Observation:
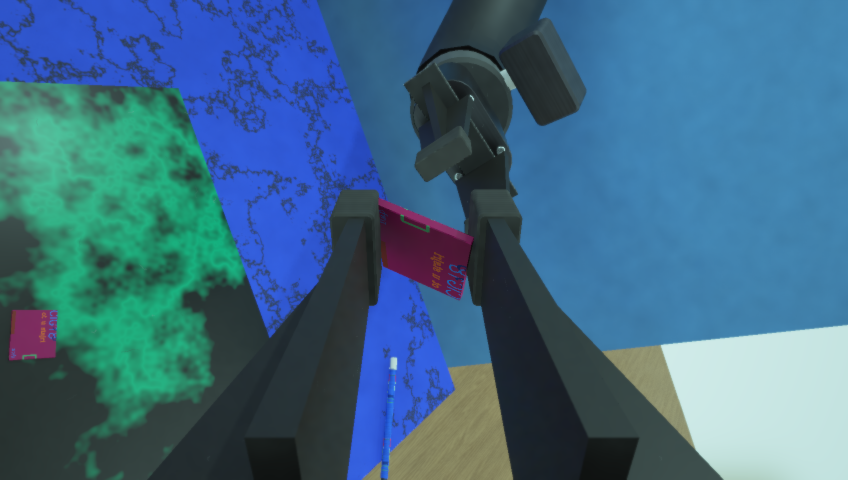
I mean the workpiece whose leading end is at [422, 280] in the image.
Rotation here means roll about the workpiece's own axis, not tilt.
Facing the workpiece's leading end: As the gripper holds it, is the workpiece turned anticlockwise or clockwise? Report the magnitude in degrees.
anticlockwise, 26°
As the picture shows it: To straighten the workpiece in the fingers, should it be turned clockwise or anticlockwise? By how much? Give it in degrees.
anticlockwise, 26°
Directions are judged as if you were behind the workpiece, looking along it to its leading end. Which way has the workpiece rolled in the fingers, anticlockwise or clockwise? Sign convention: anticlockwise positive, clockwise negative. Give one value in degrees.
-26
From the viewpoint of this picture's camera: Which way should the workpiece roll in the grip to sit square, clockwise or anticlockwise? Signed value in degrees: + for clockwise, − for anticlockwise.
-26
